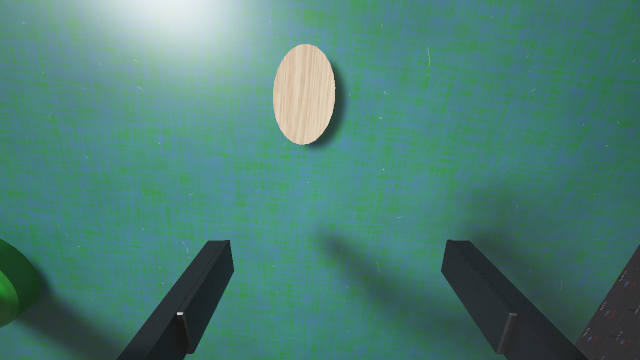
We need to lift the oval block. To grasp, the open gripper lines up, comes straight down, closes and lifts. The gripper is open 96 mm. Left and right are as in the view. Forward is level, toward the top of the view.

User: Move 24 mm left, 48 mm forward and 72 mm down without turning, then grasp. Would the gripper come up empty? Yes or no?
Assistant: No

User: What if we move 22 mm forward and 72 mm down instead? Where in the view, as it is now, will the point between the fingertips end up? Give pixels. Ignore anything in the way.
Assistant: [331, 165]

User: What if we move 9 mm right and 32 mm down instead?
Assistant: [349, 220]

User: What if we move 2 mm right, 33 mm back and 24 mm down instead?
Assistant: [336, 276]

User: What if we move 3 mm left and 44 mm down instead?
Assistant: [328, 211]
